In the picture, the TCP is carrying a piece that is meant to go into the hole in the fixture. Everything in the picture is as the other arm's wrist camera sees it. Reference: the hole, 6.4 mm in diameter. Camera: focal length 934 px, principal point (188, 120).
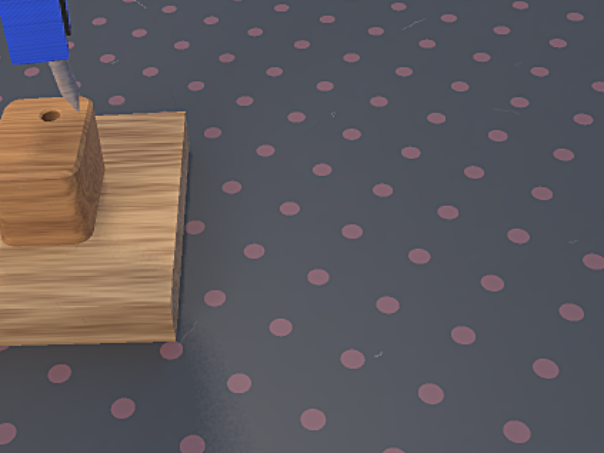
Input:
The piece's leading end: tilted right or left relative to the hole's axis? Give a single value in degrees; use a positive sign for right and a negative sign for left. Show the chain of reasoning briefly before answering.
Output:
Leading end at (78, 111)
10 mm back along its center line: (68, 87)
If it were straight, that would be at (73, 86)
The difference has a component of 4.6 px left
At about 3.14 px/mm, that's 4.6 / 3.14 = 1.5 mm
Its top leans asin(1.5 / 10) = 9° that way, so its leading end points right
Answer: +9
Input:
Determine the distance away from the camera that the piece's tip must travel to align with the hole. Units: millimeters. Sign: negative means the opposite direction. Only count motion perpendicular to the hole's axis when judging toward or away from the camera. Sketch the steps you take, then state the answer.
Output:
Leading end at (78, 111), hole at (50, 114)
Gap along the axis ≈ 6.3 mm
Pushed straight in, it lands at (81, 126)
Its miss has a component of 18.4 px closer to the camera
Scale that way ≈ 1.72 px/mm
Offset = 18.4 / 1.72 = 10.7 mm
Answer: +10.7
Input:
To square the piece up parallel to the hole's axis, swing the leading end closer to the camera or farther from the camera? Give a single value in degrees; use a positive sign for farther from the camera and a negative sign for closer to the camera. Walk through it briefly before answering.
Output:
Leading end at (78, 111)
10 mm back along its center line: (68, 87)
If it were straight, that would be at (73, 86)
The difference has a component of 0.2 px closer to the camera
At about 1.71 px/mm, that's 0.2 / 1.71 = 0.1 mm
Its top leans asin(0.1 / 10) = 1° that way, so its leading end points farther from the camera
Answer: -1
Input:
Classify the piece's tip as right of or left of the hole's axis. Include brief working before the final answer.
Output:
Leading end at (78, 111), hole at (50, 114)
Gap along the axis ≈ 6.3 mm
Pushed straight in, it lands at (81, 126)
Its miss has a component of 27.5 px right
Scale that way ≈ 3.01 px/mm
Offset = 27.5 / 3.01 = 9.1 mm
Answer: Right
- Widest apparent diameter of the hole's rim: 19 px
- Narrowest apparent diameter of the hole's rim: 11 px
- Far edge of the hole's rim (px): (49, 109)
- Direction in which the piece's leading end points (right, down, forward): [0.23, 0.75, 0.61]
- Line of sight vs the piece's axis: 55°
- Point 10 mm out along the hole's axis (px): (45, 90)
